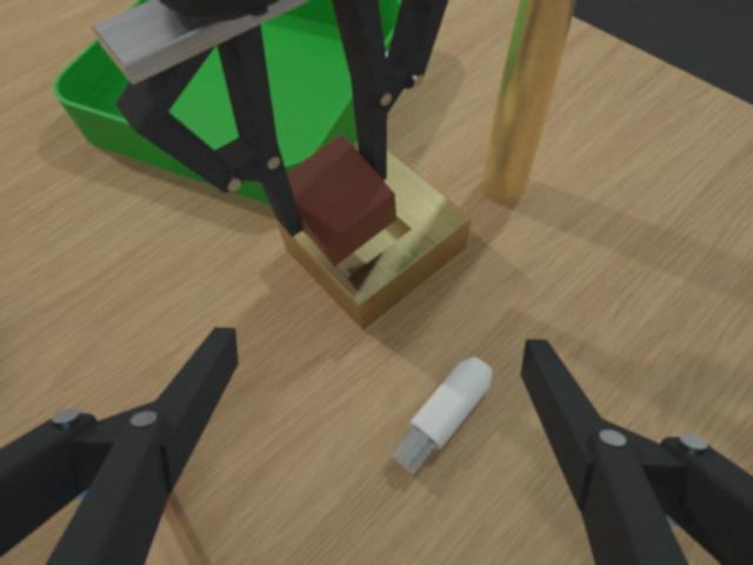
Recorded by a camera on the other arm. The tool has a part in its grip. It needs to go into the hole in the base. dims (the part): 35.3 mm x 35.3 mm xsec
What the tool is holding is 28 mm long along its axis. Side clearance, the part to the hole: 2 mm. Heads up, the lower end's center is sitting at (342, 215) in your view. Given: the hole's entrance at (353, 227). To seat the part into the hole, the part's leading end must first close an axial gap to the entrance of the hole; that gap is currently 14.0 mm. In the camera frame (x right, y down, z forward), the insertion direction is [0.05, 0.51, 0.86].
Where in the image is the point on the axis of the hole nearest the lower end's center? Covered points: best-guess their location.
(351, 208)

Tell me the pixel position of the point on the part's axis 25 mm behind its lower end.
(334, 191)

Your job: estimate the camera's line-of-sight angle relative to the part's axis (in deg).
24 deg

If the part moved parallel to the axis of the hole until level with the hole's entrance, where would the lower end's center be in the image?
(345, 233)

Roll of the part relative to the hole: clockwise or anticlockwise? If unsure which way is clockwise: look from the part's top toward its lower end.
clockwise

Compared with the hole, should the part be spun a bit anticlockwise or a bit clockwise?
anticlockwise

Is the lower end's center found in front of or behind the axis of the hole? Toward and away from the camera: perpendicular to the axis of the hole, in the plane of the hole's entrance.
in front

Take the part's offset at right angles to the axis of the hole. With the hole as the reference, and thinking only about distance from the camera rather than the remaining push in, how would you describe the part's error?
Closer to the camera than the target

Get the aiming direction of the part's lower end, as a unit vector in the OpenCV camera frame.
[0.07, 0.27, 0.96]

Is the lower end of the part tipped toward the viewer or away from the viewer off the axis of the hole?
away

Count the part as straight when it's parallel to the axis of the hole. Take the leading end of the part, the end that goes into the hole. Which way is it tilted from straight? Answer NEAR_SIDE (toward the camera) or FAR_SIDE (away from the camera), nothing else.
FAR_SIDE

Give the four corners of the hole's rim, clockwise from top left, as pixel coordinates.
(296, 225), (359, 182), (412, 228), (348, 277)
